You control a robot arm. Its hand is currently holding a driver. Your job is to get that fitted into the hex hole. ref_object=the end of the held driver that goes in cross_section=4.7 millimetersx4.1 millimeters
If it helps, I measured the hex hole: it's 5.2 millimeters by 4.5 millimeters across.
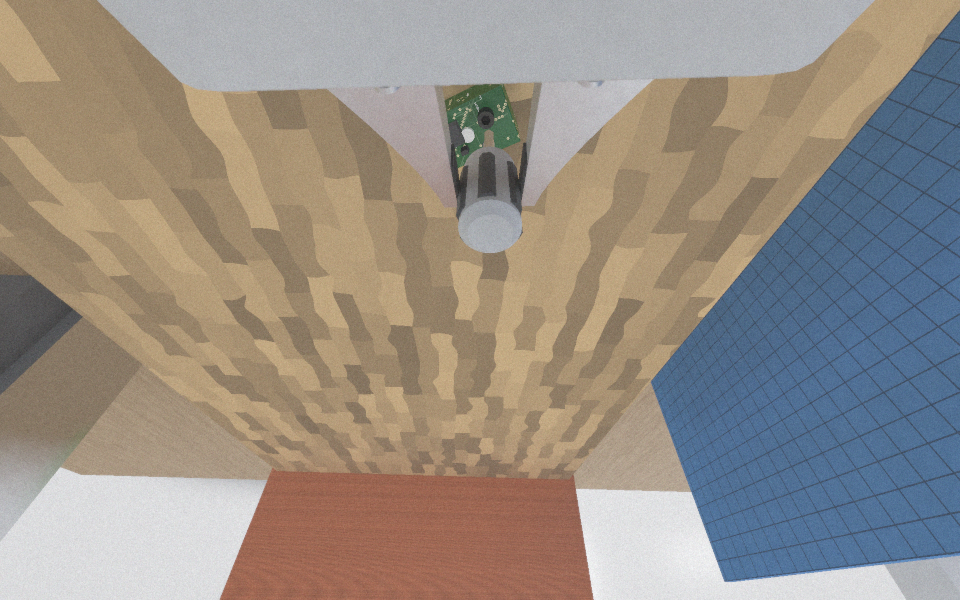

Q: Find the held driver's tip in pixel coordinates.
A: (488, 134)
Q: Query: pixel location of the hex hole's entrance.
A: (485, 120)
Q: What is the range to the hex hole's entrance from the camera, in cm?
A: 20.1 cm
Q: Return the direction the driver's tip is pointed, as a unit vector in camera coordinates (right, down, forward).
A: [0.01, -0.73, 0.68]
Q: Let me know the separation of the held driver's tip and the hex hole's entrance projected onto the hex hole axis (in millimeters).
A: 29.0 mm
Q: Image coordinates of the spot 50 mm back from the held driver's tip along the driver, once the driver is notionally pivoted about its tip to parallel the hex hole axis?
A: (489, 190)
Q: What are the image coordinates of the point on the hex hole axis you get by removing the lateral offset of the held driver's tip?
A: (485, 143)
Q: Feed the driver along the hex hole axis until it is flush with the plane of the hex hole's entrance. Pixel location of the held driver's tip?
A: (488, 112)
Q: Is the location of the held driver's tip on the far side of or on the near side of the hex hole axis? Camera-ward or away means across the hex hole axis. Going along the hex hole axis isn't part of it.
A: Near side
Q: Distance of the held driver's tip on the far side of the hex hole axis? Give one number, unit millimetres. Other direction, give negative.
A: -4.0
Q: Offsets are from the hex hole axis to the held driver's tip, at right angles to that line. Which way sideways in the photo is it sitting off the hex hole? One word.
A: right
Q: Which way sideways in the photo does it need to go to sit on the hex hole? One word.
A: left
